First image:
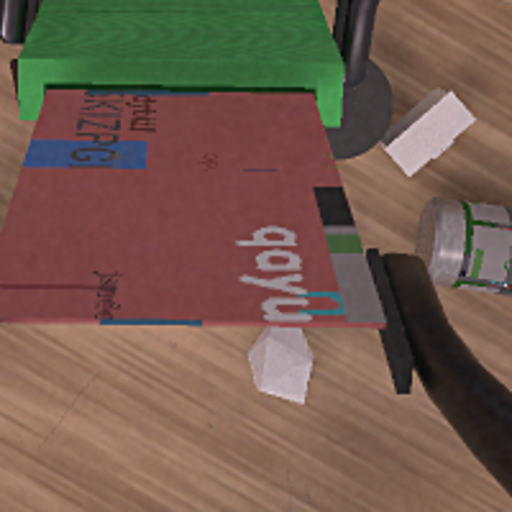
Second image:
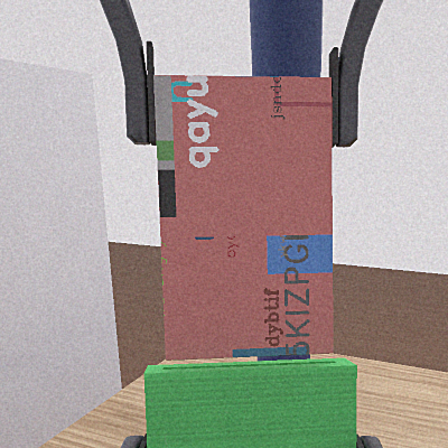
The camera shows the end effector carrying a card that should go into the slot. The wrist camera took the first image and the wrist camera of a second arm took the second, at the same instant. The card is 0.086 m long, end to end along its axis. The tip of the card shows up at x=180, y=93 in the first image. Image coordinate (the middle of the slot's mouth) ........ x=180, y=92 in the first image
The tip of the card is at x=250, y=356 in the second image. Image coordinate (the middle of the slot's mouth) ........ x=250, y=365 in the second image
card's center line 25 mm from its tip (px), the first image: x=180, y=141
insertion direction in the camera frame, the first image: [0.00, -0.29, 0.96]
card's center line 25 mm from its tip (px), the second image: x=248, y=278
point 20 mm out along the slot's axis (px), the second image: x=249, y=303
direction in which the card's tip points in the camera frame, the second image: [0.02, 0.99, 0.11]
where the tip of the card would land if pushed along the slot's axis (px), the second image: x=250, y=365
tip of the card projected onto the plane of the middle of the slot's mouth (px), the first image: x=180, y=88

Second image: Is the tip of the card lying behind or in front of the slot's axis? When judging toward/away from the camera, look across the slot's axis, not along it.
in front

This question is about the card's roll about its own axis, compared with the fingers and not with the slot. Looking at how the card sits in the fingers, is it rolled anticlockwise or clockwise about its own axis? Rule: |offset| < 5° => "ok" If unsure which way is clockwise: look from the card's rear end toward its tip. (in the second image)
ok
